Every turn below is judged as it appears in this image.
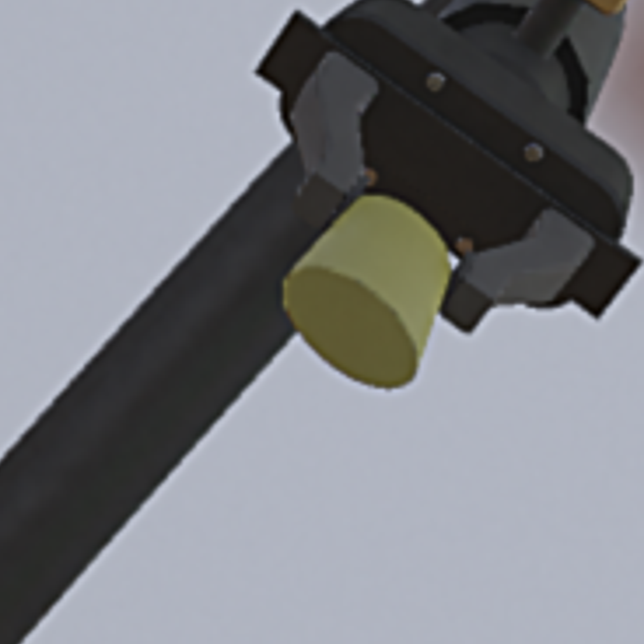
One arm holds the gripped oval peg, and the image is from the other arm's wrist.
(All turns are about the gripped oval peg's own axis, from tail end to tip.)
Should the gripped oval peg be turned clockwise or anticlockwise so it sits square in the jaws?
Anticlockwise
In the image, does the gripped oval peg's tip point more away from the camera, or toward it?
Toward
